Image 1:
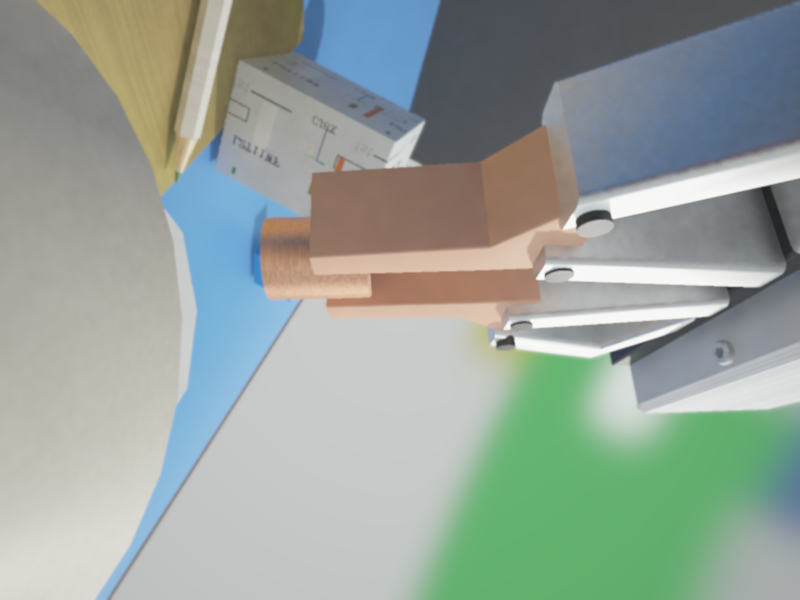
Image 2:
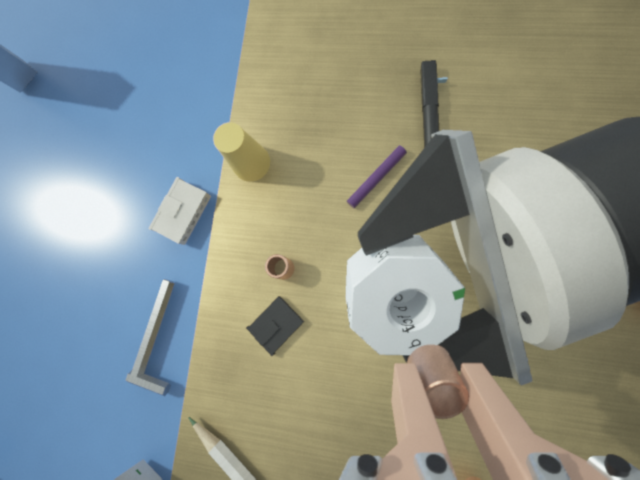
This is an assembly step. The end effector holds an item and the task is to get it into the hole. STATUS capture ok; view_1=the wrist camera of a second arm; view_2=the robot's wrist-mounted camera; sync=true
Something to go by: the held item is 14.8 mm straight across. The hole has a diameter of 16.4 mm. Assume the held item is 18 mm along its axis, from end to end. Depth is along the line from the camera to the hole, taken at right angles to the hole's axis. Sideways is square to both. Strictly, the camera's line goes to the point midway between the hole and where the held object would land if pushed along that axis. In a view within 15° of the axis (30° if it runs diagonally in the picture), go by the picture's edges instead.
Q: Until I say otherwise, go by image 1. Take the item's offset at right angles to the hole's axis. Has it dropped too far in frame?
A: No

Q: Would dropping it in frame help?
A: Yes

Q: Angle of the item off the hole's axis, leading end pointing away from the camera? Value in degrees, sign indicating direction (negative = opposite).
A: 0

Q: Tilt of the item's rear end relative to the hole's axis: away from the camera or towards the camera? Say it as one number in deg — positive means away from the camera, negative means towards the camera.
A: 0

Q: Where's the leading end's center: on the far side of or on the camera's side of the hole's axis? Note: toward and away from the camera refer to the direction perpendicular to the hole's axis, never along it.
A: far side

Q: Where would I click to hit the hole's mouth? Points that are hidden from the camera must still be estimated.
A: [145, 306]

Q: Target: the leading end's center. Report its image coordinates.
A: [270, 258]

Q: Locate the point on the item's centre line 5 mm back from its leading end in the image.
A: [297, 258]

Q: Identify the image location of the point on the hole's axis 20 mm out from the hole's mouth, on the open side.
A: [258, 303]

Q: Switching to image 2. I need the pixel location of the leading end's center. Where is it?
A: [428, 362]

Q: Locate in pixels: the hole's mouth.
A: [410, 310]

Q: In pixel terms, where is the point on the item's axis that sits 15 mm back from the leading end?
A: [441, 393]

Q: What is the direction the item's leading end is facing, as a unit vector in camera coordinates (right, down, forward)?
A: [0.01, -0.33, 0.94]

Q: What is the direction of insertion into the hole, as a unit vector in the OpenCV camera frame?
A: [0.00, -0.33, 0.94]

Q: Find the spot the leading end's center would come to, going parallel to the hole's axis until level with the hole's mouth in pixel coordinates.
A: [413, 327]

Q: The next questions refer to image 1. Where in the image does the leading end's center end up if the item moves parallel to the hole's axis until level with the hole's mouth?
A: [146, 262]
